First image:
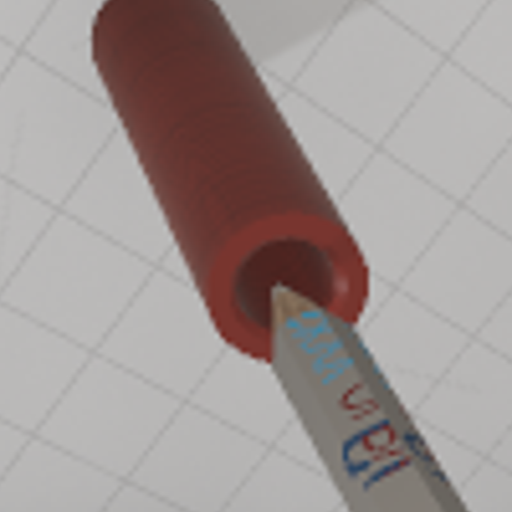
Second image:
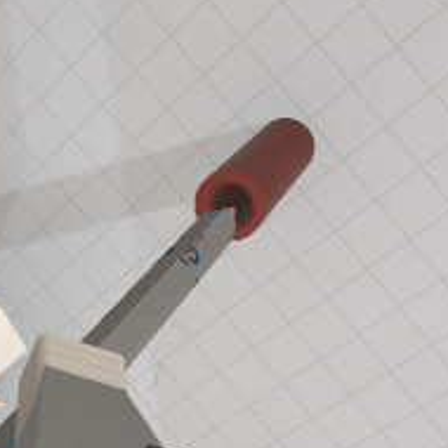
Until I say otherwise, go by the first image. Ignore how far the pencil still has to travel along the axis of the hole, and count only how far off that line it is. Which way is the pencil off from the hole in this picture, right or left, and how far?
Left, 0.7 mm

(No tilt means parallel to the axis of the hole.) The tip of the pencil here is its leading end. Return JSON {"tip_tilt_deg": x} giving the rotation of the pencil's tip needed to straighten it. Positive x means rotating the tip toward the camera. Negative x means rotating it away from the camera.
{"tip_tilt_deg": 2}

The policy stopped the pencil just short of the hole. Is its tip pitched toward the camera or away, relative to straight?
Its tip is pitched away from the camera.

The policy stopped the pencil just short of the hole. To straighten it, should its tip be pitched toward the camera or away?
Its tip should be pitched toward the camera.

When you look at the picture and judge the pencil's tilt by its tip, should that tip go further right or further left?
The tip should go further right.

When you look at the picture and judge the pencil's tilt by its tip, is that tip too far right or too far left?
The tip is too far left.
